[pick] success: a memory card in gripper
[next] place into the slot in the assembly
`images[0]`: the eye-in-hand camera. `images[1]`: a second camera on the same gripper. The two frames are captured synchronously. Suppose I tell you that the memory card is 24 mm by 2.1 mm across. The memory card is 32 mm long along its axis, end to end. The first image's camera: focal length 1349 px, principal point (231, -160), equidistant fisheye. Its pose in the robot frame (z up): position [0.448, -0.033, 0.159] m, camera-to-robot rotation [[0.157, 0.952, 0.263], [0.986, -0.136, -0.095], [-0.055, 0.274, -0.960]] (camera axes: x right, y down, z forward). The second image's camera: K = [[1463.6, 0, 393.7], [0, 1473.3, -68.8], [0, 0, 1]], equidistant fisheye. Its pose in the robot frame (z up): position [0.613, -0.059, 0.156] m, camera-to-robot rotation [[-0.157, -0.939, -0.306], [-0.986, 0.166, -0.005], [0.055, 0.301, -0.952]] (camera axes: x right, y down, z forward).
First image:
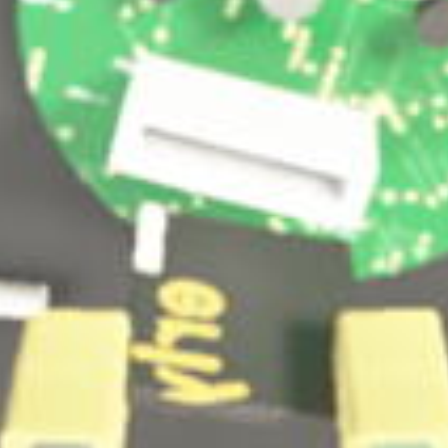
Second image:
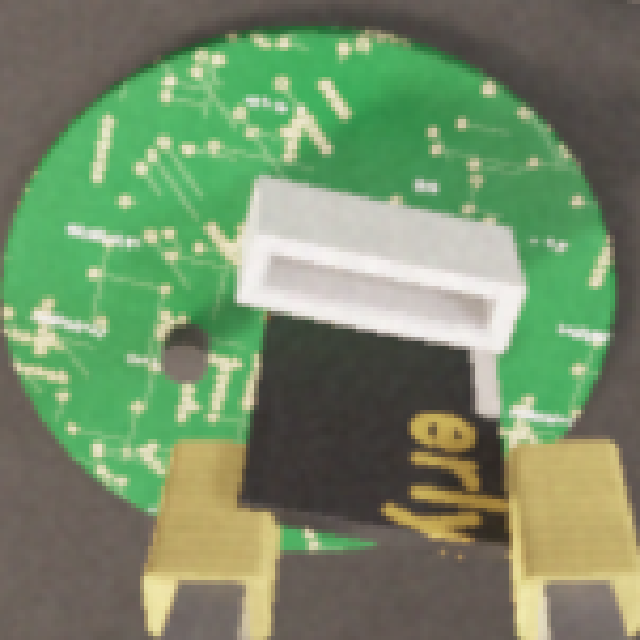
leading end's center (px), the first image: (245, 230)
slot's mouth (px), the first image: (243, 168)
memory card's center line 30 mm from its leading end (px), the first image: (249, 402)
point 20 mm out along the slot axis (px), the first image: (234, 260)
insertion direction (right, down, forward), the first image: [0.06, -0.27, 0.96]
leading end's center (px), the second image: (378, 337)
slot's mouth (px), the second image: (382, 295)
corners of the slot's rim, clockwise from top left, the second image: (271, 255), (500, 301), (489, 333), (262, 288)
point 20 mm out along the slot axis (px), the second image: (391, 400)
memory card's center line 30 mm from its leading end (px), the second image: (375, 520)
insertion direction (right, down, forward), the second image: [-0.06, -0.30, 0.95]
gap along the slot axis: 11.2 mm
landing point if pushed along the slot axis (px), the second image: (374, 282)
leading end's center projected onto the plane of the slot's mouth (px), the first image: (250, 181)
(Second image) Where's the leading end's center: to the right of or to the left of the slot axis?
left
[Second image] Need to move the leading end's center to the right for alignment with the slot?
yes
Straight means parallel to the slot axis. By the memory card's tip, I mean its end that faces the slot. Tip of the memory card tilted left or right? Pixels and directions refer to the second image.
Right
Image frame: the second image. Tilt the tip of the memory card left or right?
Left
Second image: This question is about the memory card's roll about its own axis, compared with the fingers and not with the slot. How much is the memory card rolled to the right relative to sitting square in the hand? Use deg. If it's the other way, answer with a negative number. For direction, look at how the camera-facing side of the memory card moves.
12
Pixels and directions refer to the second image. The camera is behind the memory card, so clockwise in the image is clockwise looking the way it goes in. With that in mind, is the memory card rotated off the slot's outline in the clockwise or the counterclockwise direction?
It's rotated off in the counterclockwise direction.
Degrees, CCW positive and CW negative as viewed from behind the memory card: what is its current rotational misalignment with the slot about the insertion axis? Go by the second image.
3°
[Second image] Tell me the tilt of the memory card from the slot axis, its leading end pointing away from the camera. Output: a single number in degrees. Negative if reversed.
1
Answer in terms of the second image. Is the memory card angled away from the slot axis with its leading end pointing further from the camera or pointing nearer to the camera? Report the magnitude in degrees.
further, 1 degree
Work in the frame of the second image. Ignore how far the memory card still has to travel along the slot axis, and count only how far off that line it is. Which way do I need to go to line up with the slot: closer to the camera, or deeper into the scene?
Deeper into the scene.
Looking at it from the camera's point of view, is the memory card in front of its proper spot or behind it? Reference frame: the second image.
front
